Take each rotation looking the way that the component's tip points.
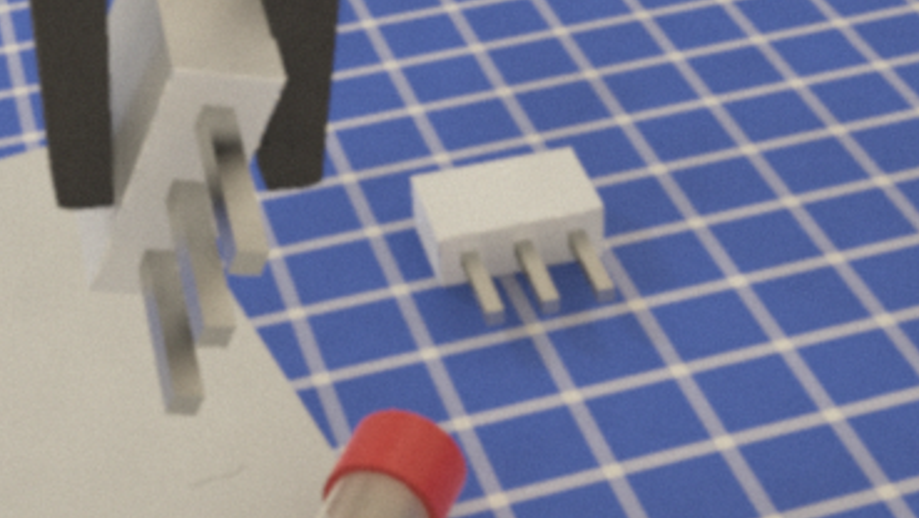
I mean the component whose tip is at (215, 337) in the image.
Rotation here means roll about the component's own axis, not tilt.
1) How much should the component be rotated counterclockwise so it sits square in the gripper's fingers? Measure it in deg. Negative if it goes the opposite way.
-14

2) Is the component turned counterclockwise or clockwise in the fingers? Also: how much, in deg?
Counterclockwise, 14 deg

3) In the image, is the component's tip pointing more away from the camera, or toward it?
Toward
